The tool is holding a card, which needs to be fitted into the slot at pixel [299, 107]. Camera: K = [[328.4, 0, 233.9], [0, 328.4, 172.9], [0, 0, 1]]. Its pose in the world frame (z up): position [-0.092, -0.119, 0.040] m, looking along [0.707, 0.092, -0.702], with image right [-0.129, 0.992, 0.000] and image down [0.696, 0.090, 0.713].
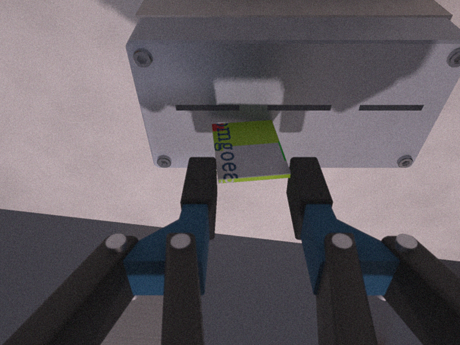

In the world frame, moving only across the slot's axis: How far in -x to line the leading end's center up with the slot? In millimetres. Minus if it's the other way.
+9

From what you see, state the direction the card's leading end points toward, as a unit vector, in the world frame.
[0.06, -0.11, -0.99]

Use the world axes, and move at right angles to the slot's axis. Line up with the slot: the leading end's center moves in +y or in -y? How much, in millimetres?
21 mm +y

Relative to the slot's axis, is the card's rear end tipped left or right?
Right

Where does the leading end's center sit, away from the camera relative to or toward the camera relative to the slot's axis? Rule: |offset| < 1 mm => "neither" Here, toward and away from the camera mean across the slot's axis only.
Away

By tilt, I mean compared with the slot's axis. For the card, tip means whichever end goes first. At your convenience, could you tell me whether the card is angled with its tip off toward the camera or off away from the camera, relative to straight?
Away

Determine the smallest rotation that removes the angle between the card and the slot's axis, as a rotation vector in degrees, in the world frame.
[6, 4, 0]
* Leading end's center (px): (241, 123)
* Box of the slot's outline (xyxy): [267, 104, 331, 110]
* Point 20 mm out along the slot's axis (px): (307, 141)
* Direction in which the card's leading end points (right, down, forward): [-0.12, -0.67, 0.73]
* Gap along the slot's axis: 2 mm
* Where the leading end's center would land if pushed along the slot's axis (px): (241, 121)
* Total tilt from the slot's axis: 7 degrees
